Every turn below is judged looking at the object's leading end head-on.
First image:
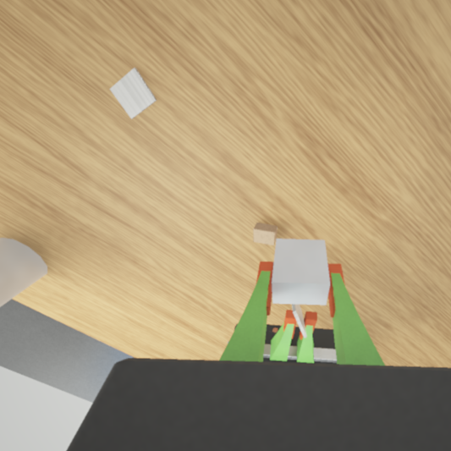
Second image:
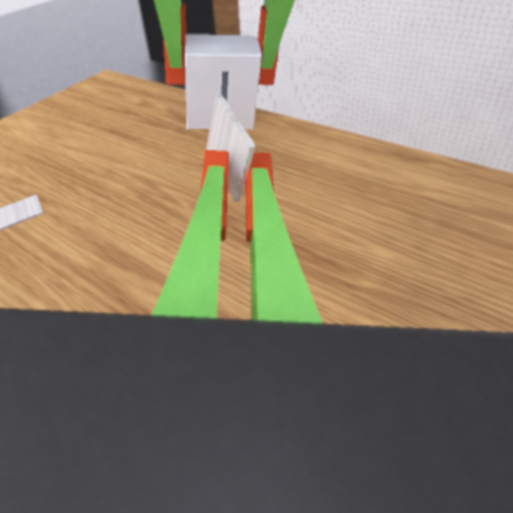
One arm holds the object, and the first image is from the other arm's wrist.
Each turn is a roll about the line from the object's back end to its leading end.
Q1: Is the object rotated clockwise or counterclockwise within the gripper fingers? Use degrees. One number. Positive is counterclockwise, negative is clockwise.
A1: +8
